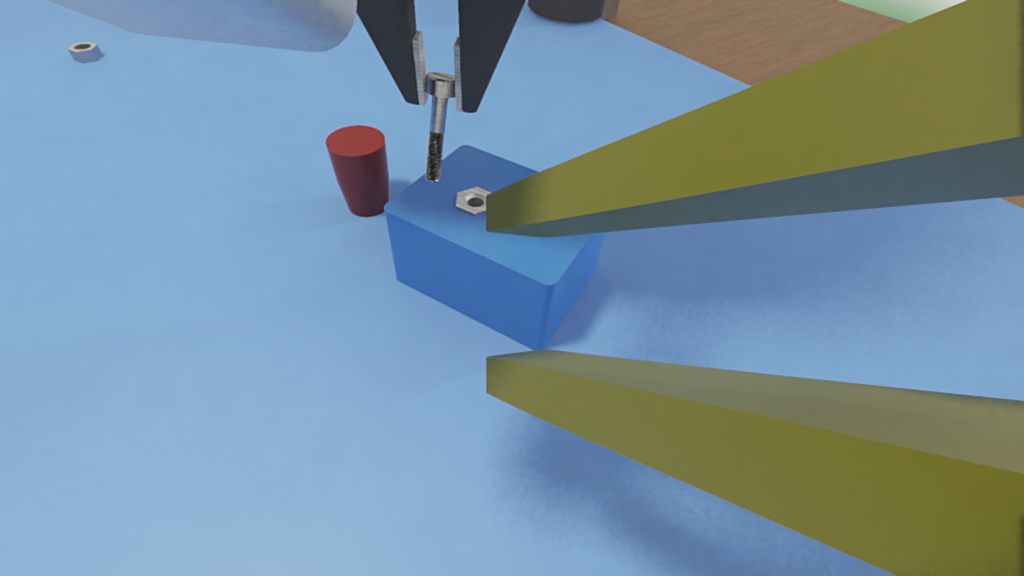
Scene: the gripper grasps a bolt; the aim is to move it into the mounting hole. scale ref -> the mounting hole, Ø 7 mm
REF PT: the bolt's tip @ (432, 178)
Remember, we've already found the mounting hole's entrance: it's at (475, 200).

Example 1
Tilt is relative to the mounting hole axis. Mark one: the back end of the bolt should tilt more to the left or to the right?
left
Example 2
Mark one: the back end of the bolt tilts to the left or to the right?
right
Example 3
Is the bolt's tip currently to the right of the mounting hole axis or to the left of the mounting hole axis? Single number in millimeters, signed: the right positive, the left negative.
-17.4
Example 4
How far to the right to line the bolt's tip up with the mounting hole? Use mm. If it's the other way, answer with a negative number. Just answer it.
17.4
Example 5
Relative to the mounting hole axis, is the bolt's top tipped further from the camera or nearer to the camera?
Further
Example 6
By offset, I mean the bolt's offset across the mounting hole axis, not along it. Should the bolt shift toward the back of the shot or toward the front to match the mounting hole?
Toward the back
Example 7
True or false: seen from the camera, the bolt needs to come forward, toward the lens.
False
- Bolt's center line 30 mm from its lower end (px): (439, 101)
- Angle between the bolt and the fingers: 22°
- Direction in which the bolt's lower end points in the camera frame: [-0.19, 0.80, 0.57]
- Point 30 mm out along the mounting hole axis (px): (475, 136)
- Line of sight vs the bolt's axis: 66°
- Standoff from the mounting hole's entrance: 13.7 mm
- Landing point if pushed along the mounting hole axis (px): (434, 206)
